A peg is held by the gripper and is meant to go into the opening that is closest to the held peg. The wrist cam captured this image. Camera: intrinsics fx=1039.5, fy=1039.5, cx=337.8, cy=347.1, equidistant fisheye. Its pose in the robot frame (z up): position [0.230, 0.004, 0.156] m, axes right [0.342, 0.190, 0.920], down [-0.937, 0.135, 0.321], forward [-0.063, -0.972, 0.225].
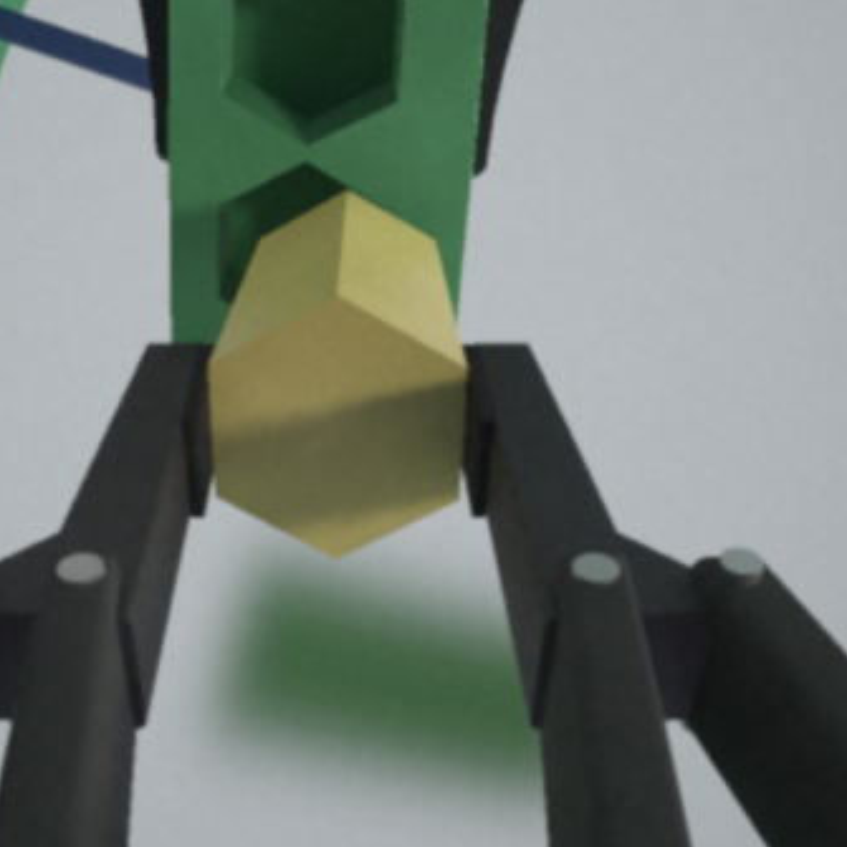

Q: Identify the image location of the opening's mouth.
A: (302, 256)
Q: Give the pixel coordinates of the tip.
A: (347, 287)
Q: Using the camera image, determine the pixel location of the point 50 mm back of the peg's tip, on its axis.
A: (341, 377)
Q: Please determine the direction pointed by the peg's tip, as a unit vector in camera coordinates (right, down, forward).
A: [0.03, -0.34, 0.94]
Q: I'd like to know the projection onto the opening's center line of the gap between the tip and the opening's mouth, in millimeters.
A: 9 mm
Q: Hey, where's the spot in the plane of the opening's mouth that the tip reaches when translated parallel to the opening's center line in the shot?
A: (347, 272)
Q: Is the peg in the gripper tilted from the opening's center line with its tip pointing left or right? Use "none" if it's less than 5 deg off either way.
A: none
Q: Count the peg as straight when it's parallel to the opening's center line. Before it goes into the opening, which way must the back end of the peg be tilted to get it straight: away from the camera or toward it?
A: The back end must be tilted 5° away from the camera.
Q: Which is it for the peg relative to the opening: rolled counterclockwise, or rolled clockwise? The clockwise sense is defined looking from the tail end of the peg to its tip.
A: counterclockwise
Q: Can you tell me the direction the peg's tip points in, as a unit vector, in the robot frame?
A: [0.27, -0.96, 0.13]
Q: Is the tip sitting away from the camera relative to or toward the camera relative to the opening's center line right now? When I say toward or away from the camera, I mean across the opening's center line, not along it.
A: away
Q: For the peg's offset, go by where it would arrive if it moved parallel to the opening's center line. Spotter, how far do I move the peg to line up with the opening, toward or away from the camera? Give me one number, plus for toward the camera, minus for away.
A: +3 mm
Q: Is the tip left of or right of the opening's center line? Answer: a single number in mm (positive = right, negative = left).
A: 9
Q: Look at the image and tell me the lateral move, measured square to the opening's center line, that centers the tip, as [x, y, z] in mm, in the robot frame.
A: [0.1, -0.7, -10.0]
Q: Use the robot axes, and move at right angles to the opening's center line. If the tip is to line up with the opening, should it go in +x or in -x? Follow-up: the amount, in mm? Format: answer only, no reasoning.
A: 0 mm
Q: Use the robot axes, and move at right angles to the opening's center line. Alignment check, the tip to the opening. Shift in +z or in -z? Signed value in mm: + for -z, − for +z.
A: 10
